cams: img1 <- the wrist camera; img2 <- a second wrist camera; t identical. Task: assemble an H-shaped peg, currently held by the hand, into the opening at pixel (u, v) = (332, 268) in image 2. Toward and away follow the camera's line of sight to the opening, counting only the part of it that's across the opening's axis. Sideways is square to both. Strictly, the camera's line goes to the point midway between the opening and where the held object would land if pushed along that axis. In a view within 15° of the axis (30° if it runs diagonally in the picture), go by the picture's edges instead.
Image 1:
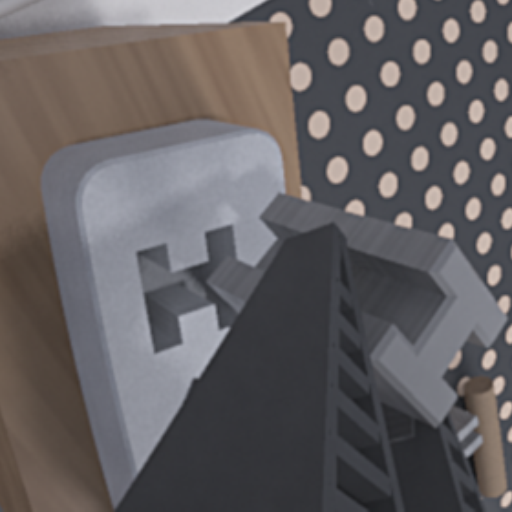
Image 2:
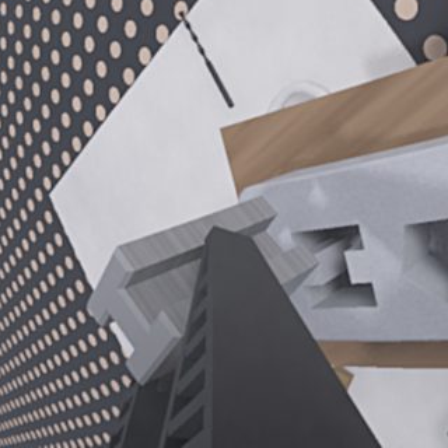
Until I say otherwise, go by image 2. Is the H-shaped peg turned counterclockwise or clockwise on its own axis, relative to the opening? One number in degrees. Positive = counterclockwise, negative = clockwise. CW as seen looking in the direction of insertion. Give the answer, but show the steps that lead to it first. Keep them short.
Across its tip, its midline runs from [246, 225] to [296, 285]
Matched to the opening, that would run from [260, 216] to [280, 292]
So it's rolled about 35° counterclockwise
=> 35
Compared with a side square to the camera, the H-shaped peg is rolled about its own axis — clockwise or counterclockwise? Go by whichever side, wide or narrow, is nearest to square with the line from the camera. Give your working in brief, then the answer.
Across its tip, its midline runs from [246, 225] to [296, 285]
Square to the camera, that would run from [253, 218] to [288, 290]
So it's rolled about 19° counterclockwise
=> counterclockwise
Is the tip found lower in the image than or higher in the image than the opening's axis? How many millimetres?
higher, 8.9 mm
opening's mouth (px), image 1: [193, 288]
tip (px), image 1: [273, 270]
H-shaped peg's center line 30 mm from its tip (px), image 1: [408, 324]
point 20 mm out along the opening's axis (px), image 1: [260, 324]
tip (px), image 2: [270, 254]
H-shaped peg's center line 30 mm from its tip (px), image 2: [158, 306]
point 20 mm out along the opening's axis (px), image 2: [275, 303]
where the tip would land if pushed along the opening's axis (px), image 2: [308, 236]
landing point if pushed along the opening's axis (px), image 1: [229, 251]
